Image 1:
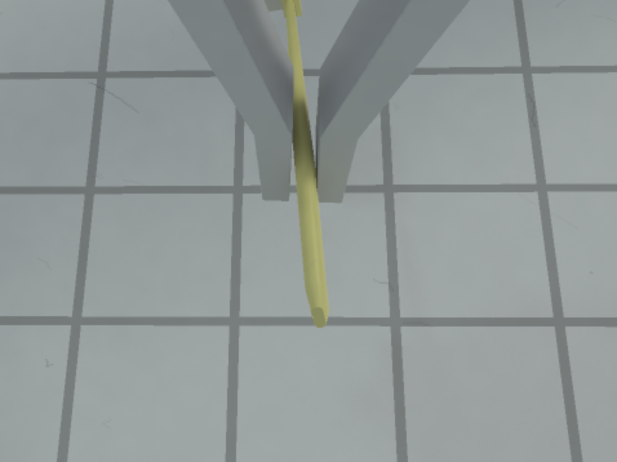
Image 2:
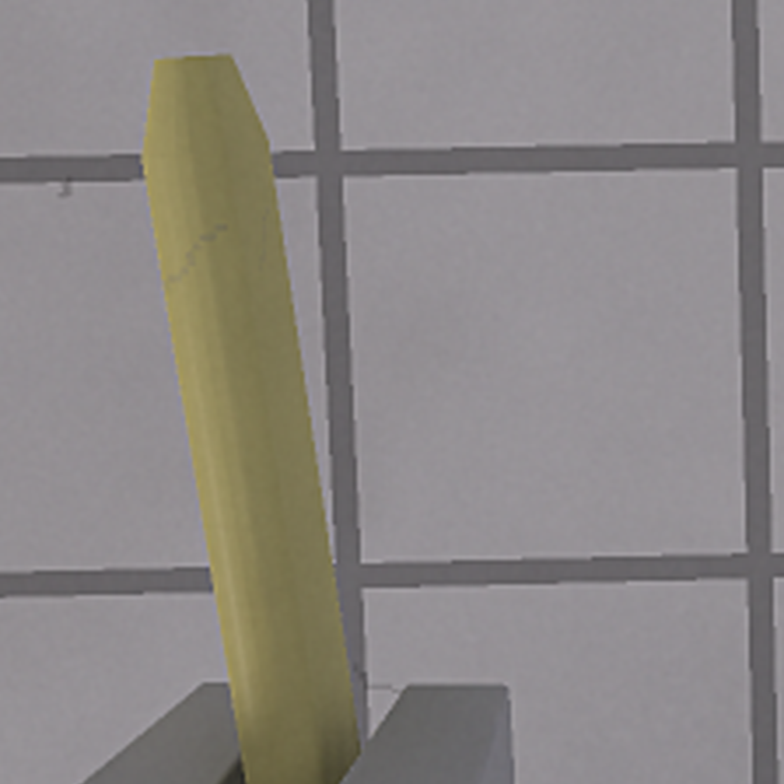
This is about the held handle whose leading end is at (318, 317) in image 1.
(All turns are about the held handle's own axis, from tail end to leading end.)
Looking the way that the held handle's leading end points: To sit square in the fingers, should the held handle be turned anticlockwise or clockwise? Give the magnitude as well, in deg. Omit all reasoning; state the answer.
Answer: anticlockwise, 10°

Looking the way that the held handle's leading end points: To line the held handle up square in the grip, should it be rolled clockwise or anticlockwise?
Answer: anticlockwise
